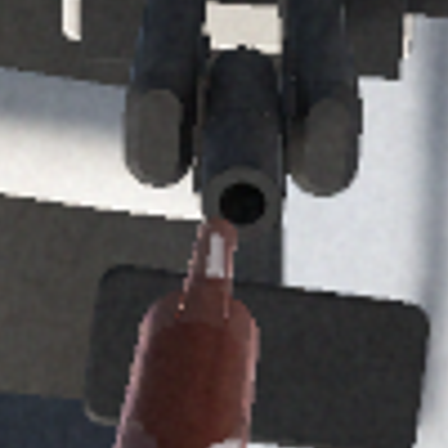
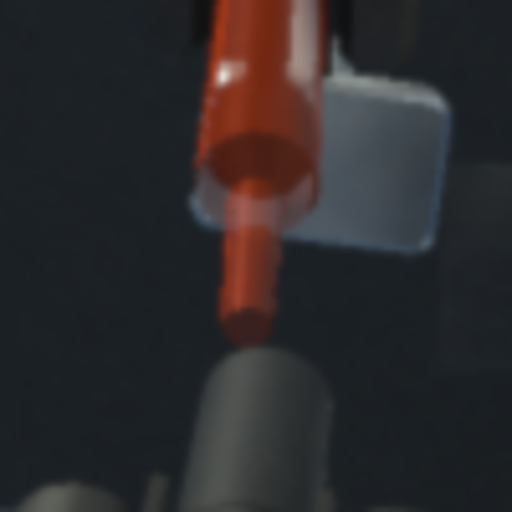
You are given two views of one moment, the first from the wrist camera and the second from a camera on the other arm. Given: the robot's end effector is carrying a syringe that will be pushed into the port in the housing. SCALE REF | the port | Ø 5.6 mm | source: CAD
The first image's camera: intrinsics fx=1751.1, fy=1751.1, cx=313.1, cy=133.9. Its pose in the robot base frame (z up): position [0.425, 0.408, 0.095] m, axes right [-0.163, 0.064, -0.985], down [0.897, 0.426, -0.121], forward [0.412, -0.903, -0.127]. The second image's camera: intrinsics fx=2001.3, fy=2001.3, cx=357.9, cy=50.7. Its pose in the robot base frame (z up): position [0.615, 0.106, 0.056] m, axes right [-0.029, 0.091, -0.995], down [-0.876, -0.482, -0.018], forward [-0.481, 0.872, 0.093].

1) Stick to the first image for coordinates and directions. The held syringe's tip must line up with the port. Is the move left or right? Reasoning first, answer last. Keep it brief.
Tip at (216, 234), port at (242, 204)
Gap along the axis ≈ 11.9 mm
Pushed straight in, it lands at (218, 195)
Its miss has a component of 24.0 px left
Scale that way ≈ 8.61 px/mm
Offset = 24.0 / 8.61 = 2.8 mm
Answer: Right
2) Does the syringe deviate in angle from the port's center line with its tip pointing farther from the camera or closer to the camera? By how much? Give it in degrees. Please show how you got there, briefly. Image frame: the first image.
Tip at (216, 234)
30 mm back along its center line: (192, 382)
If it were straight, that would be at (211, 359)
The difference has a component of 24.0 px farther from the camera
At about 9.56 px/mm, that's 24.0 / 9.56 = 2.5 mm
Its rear end leans asin(2.5 / 30) = 5° that way, so its tip points closer to the camera
Answer: 5° closer
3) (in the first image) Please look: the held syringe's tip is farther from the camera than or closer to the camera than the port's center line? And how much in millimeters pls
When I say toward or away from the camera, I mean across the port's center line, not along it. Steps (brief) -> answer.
Tip at (216, 234), port at (242, 204)
Gap along the axis ≈ 11.9 mm
Pushed straight in, it lands at (218, 195)
Its miss has a component of 8.6 px closer to the camera
Scale that way ≈ 8.0 px/mm
Offset = 8.6 / 8.0 = 1.1 mm
Answer: 1.1 mm closer
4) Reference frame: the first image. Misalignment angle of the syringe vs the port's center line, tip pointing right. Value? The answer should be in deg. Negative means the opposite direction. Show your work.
Tip at (216, 234)
30 mm back along its center line: (192, 382)
If it were straight, that would be at (211, 359)
The difference has a component of 18.8 px left
At about 10.67 px/mm, that's 18.8 / 10.67 = 1.8 mm
Its rear end leans asin(1.8 / 30) = 3° that way, so its tip points right
Answer: 3
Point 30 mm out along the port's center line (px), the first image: (241, 315)
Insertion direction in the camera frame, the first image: [-0.04, -0.33, 0.94]
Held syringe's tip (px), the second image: (246, 327)
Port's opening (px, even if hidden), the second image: (267, 400)
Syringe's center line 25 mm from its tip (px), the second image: (259, 167)
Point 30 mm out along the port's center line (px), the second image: (297, 215)
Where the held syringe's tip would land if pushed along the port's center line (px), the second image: (231, 407)
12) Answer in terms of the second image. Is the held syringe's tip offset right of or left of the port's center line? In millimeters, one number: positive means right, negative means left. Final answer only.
-2.7
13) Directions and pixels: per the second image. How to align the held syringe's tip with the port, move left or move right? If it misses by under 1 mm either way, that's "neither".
Right
